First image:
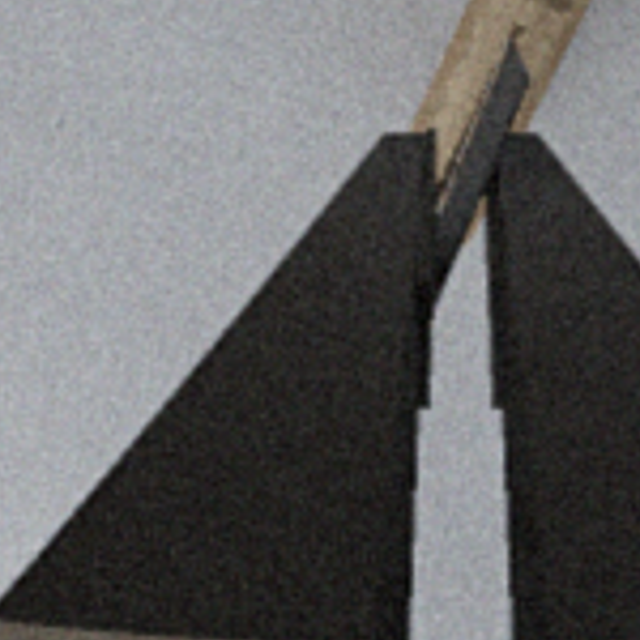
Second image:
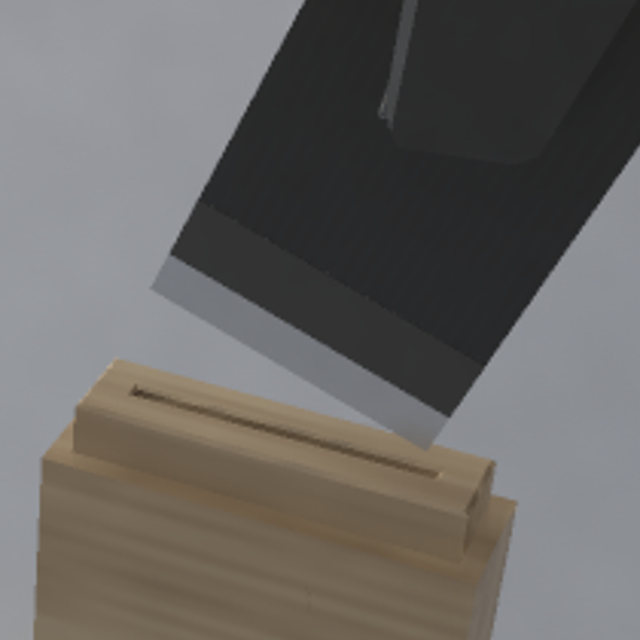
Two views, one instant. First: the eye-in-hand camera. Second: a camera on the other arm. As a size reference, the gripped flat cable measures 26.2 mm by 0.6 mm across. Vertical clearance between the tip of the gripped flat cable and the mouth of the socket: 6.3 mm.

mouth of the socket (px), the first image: (474, 120)
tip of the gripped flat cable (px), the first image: (467, 145)
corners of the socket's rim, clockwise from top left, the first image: (515, 22), (525, 27), (435, 210), (426, 206)
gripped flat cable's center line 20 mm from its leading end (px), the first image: (468, 171)
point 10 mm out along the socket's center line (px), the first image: (460, 157)
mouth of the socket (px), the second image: (283, 430)
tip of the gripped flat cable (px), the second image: (288, 367)
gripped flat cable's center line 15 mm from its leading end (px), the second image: (370, 234)
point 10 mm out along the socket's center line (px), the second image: (295, 328)
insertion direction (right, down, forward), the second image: [-0.02, 0.82, 0.57]
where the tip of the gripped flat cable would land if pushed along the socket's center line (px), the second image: (280, 431)
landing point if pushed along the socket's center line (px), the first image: (475, 121)
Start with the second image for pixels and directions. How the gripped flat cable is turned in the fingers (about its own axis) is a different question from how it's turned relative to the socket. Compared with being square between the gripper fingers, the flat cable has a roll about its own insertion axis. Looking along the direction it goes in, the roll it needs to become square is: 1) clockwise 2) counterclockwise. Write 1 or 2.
2
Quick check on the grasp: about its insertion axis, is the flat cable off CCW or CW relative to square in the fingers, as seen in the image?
CW
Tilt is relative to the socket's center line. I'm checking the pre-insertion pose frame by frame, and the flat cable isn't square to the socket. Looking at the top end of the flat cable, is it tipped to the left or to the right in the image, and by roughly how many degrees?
To the right, about 20°
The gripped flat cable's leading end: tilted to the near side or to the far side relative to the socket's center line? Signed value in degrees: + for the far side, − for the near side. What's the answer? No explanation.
7
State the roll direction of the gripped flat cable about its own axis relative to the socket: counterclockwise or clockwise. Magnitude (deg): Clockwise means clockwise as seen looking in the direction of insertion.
3 deg counterclockwise
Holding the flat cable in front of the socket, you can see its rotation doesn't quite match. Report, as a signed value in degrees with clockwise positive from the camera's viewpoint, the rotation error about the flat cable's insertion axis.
-3 degrees
